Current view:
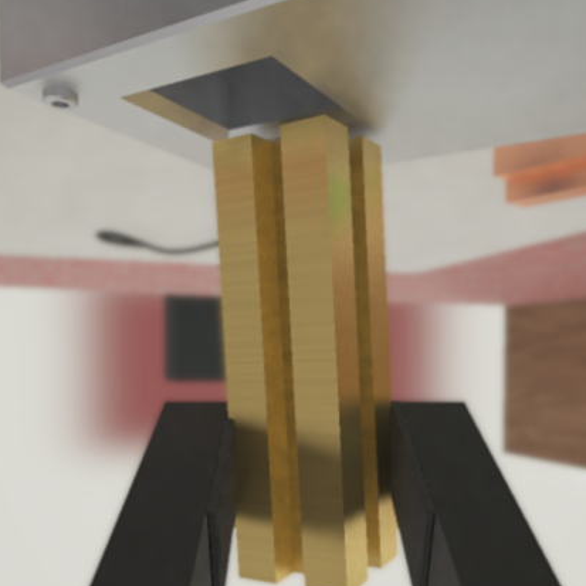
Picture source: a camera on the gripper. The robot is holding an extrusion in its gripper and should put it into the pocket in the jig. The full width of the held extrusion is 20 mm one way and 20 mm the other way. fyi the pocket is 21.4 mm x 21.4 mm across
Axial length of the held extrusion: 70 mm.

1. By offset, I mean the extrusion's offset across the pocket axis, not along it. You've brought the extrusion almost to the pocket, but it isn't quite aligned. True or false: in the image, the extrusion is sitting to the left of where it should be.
False
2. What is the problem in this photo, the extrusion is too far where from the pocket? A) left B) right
B
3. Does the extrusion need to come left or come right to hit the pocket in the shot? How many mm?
Left, 8 mm
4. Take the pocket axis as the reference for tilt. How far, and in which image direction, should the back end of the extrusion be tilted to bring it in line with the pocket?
3.1° to the left
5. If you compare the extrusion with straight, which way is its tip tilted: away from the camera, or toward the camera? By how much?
Toward the camera, 1.7 degrees
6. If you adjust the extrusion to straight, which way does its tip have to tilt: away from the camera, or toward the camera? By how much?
Away from the camera, 1.7 degrees
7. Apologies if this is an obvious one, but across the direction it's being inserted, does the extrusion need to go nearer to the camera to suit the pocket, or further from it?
nearer
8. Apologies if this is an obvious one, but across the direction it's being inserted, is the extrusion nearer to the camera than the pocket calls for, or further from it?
further
